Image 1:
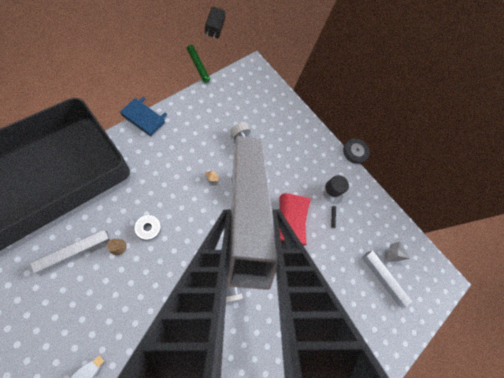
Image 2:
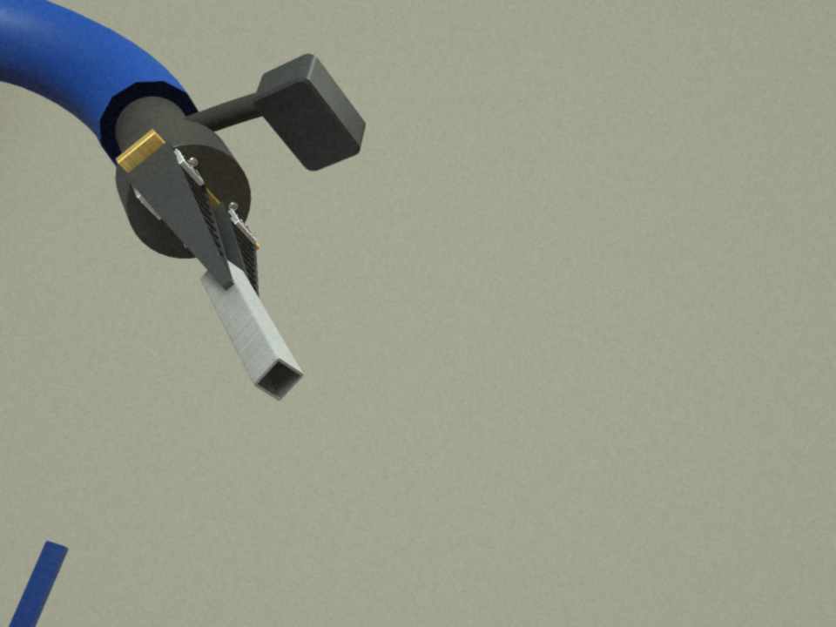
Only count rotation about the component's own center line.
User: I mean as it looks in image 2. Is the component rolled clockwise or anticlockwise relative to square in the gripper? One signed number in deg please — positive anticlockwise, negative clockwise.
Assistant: +9
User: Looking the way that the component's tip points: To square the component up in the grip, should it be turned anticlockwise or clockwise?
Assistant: anticlockwise
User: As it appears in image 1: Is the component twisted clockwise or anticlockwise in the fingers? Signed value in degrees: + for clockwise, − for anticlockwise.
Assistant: +9
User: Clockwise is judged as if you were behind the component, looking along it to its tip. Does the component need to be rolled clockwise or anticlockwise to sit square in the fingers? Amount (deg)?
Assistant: anticlockwise, 9°
